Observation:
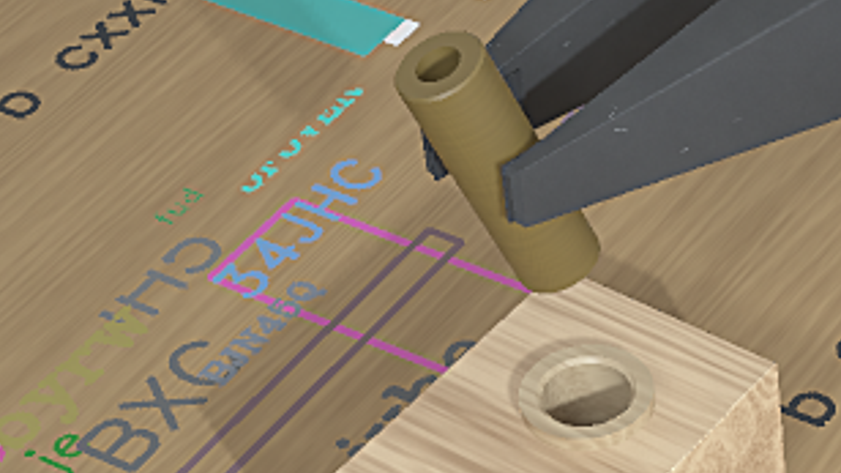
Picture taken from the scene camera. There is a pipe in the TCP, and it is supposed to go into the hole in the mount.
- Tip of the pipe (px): [558, 259]
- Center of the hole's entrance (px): [586, 391]
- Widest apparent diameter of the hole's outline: 91 px
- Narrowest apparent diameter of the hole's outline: 62 px
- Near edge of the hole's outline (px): [591, 422]
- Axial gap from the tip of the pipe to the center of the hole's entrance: 46.4 mm
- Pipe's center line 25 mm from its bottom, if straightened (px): [545, 178]
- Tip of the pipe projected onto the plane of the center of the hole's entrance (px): [580, 395]
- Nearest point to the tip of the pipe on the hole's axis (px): [564, 254]

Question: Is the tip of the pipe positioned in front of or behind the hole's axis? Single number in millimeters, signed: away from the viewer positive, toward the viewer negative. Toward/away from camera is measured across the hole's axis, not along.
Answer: -1.4

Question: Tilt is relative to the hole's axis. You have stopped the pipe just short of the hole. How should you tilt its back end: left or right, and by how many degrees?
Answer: Right, 17°

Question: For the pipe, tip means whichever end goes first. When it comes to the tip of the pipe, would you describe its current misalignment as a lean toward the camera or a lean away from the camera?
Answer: Away

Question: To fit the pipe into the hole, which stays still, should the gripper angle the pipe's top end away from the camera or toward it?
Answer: Angle the top end 3 degrees away from the camera.

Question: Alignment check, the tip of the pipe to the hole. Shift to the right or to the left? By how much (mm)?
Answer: Right, 1.6 mm

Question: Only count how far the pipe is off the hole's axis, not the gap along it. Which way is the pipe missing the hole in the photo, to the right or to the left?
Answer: It's missing it to the left.
